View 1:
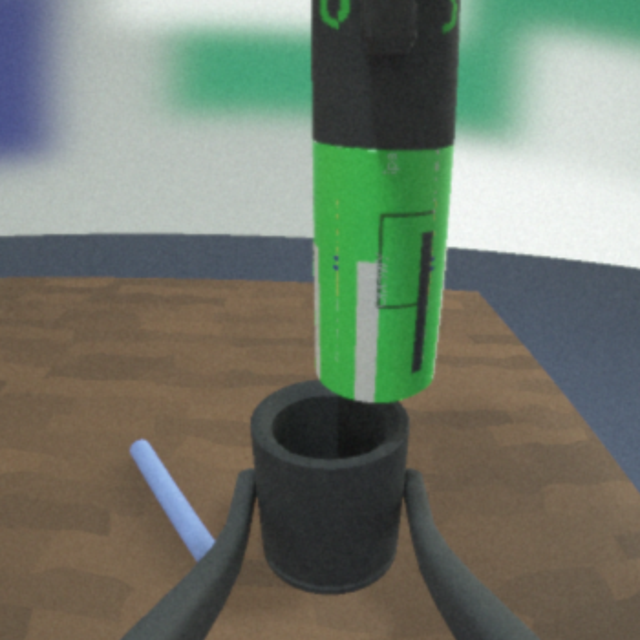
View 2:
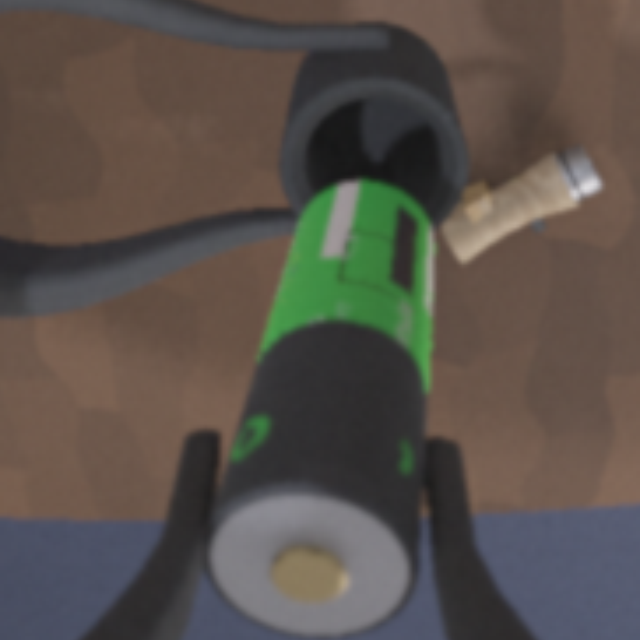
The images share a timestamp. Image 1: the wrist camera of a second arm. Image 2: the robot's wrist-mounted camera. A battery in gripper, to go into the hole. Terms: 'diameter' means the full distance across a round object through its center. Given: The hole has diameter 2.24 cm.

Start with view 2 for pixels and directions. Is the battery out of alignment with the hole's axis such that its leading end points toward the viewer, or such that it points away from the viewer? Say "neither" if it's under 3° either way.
neither

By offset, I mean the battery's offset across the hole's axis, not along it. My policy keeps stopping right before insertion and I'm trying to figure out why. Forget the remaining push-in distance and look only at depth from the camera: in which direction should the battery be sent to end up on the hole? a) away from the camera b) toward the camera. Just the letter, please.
b

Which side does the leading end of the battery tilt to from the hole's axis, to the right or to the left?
Right

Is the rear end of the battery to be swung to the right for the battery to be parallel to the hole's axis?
Yes
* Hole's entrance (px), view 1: (330, 416)
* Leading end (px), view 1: (374, 369)
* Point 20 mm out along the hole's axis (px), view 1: (330, 319)
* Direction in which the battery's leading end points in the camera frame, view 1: [0.00, 0.86, 0.52]
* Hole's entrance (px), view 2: (373, 168)
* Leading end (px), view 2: (364, 244)
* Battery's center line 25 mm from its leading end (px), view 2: (350, 328)
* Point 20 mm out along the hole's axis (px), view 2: (375, 222)
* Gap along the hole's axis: 11 mm
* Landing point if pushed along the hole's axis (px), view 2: (364, 213)
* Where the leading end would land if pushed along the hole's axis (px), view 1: (372, 420)
